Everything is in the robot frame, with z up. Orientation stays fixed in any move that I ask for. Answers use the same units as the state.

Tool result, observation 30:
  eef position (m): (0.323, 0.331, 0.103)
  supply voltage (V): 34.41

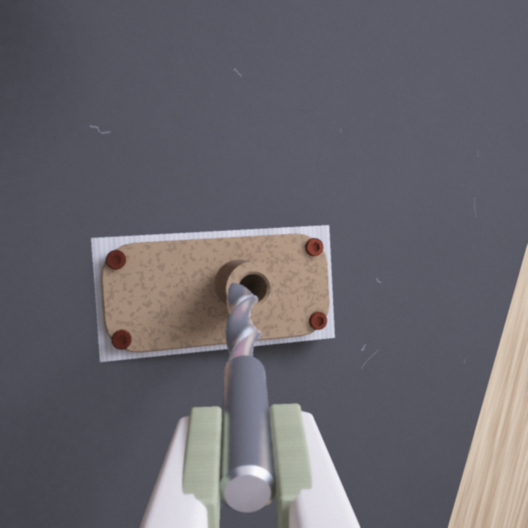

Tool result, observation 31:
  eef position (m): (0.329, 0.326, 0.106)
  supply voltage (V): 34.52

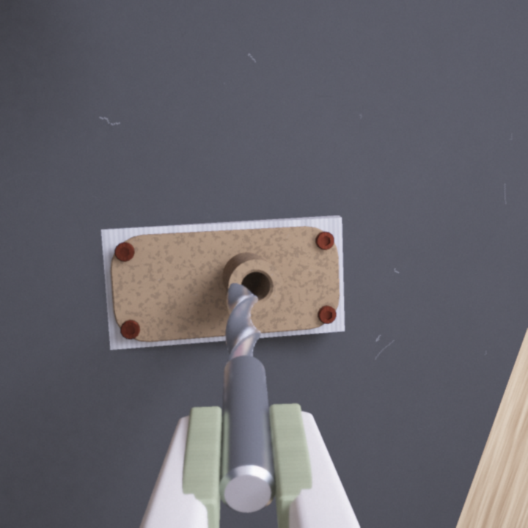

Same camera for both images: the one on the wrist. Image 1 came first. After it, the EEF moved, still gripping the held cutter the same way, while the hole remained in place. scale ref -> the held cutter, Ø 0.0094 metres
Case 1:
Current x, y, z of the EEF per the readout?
(0.329, 0.326, 0.106)
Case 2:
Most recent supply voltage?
34.52 V
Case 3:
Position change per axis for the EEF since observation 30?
(0.006, -0.005, 0.003)
